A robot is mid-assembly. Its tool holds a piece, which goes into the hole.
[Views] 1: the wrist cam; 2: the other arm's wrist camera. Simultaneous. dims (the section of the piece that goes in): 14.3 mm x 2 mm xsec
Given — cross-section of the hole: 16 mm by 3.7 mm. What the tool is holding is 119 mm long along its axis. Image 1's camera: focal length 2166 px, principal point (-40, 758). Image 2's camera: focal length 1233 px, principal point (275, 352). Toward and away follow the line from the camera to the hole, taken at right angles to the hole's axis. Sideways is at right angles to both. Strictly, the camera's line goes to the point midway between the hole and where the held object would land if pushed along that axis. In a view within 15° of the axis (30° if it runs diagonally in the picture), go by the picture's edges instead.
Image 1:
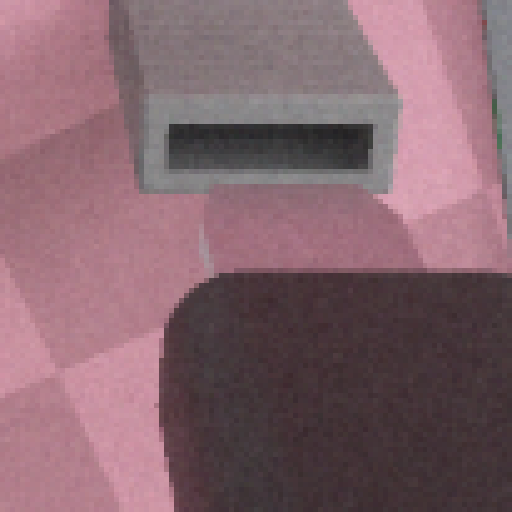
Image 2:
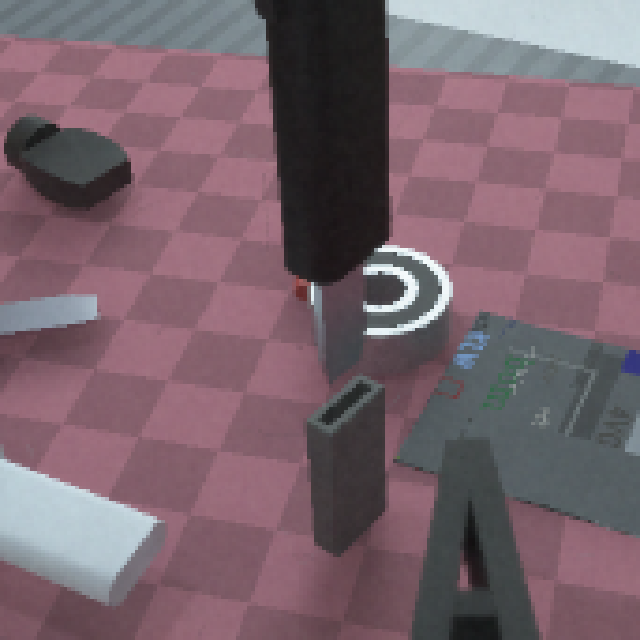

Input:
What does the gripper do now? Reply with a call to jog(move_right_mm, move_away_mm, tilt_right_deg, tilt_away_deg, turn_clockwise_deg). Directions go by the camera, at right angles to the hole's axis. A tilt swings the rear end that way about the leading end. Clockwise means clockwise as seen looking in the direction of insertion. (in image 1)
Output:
jog(0.0, 0.0, 0, 0, 0)
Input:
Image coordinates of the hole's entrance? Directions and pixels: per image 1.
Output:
(269, 147)
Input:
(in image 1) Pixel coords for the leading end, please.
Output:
(284, 190)
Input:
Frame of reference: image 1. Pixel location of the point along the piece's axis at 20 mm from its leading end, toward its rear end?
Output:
(322, 292)
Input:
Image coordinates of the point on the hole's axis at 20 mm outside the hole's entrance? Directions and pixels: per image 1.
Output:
(302, 239)
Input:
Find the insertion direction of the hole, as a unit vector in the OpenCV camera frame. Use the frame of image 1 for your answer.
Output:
[0.00, -0.56, 0.83]
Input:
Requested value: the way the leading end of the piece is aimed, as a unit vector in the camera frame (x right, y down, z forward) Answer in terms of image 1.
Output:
[0.00, -0.56, 0.83]
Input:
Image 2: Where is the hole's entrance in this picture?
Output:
(345, 402)
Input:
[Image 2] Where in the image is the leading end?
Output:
(343, 371)
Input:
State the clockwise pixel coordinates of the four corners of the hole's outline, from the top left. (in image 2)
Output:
(316, 419), (360, 380), (373, 387), (329, 426)
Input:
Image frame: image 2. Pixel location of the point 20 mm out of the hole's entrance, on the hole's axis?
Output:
(342, 336)
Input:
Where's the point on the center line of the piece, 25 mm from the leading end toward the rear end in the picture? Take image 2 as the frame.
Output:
(339, 282)
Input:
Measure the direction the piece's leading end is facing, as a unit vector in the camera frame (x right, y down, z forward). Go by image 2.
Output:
[0.07, 0.75, 0.66]
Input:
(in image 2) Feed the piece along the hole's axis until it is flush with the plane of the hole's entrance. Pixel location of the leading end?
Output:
(345, 402)
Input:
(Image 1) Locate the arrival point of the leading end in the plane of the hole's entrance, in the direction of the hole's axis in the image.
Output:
(269, 147)
